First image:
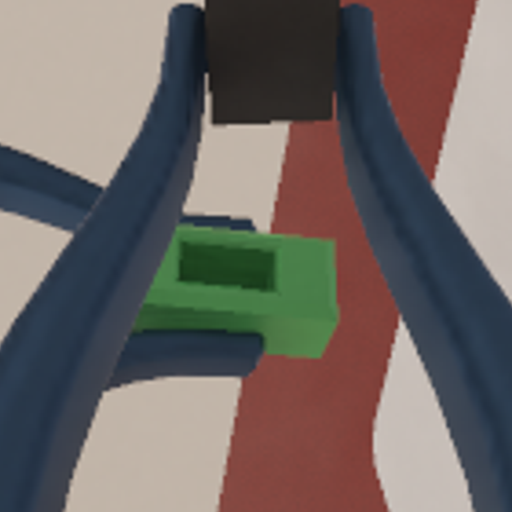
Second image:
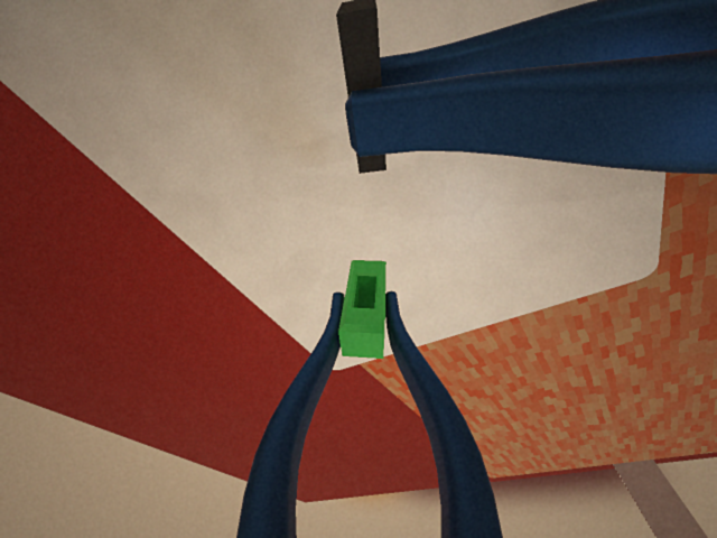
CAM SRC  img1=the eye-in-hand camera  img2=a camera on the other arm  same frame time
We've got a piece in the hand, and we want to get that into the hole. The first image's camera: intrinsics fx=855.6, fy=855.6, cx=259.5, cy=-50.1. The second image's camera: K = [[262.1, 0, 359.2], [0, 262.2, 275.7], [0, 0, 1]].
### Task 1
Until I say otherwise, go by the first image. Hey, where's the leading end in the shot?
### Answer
[270, 105]
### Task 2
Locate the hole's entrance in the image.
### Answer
[229, 264]
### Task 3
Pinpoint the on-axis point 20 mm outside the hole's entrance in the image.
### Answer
[241, 217]
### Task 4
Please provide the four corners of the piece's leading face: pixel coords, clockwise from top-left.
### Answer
[211, 90], [326, 86], [331, 120], [211, 125]
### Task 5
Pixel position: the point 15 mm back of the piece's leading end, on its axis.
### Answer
[270, 42]
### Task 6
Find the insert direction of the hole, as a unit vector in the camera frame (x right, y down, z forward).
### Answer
[-0.16, 0.73, 0.66]
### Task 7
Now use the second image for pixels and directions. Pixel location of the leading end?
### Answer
[372, 155]
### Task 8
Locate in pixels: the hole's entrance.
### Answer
[365, 289]
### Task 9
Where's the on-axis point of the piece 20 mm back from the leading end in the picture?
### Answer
[364, 81]
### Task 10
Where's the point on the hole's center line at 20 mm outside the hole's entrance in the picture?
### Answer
[364, 257]
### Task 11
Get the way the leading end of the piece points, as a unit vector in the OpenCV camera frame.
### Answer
[0.13, 0.63, 0.77]
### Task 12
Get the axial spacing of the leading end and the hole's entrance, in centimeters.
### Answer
6.3
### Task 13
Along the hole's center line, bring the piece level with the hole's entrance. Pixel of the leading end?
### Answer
[372, 291]
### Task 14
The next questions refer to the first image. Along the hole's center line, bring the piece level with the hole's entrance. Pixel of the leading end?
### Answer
[224, 276]
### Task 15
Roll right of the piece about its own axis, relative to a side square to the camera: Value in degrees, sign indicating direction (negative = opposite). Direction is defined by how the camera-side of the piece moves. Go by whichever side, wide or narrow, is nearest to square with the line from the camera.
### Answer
4
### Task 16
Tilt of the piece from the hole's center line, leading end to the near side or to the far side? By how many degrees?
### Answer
3 degrees to the near side
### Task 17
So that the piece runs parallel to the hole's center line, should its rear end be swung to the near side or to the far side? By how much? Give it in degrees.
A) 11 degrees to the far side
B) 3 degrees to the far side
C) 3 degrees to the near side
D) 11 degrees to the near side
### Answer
C
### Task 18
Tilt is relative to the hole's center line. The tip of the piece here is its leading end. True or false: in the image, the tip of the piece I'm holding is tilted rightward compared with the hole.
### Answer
True
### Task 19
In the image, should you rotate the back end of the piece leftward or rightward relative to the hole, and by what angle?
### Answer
Rightward, 10°
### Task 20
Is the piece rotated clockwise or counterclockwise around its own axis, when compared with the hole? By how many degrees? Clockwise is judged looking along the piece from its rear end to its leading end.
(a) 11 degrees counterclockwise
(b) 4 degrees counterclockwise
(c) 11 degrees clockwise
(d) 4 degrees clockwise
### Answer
b
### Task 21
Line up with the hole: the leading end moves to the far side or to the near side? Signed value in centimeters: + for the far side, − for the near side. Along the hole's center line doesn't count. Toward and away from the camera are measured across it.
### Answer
0.3
